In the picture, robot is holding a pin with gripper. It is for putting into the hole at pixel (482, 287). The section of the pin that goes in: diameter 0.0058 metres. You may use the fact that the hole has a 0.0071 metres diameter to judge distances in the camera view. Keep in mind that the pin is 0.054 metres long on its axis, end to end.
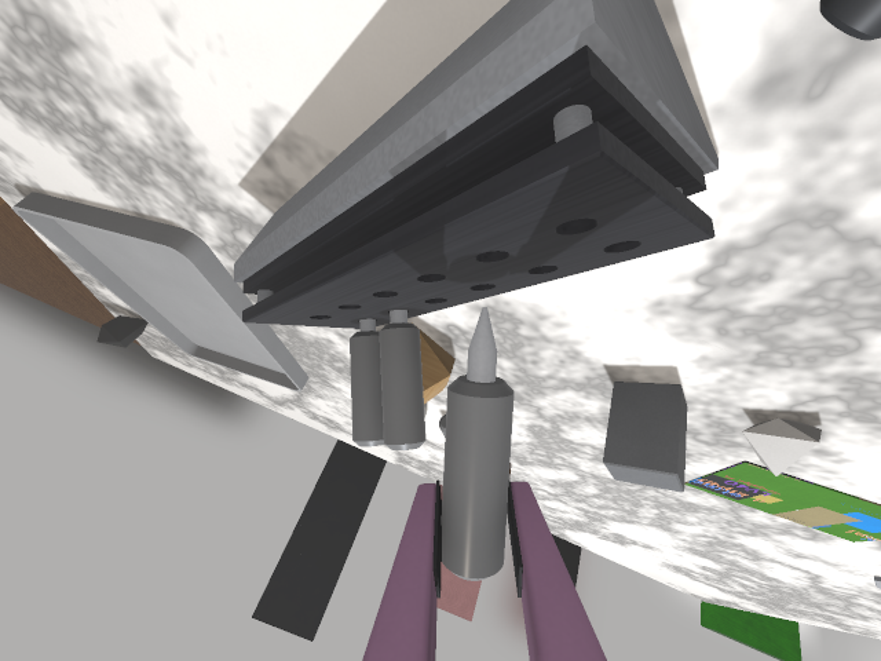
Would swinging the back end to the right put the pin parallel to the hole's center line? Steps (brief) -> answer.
Tip at [485, 306]
50 mm back along its center line: [472, 545]
If it were straight, that would be at [508, 579]
The difference has a component of 35.2 px to the left
At about 5.16 px/mm, that's 35.2 / 5.16 = 6.8 mm
Its back end leans asin(6.8 / 50) = 8° that way, so its tip points to the right
Final answer: yes
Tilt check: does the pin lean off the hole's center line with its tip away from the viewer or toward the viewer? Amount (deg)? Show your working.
If it were straight, the pin would be seen about 79° from end-on
It's seen about 92° from end-on
Its back end leans 92 - 79 = 13° away from the viewer, so its tip points toward the viewer
Final answer: 13° toward
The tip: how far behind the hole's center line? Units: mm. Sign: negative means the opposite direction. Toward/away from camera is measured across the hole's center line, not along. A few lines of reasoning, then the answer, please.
Tip at [485, 306], hole at [482, 287]
Gap along the axis ≈ 10.5 mm
Pushed straight in, it lands at [480, 256]
Its miss has a component of 30.3 px toward the viewer
Scale that way ≈ 1.12 px/mm
Offset = 30.3 / 1.12 = 27.1 mm
Final answer: -27.1
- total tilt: 15°
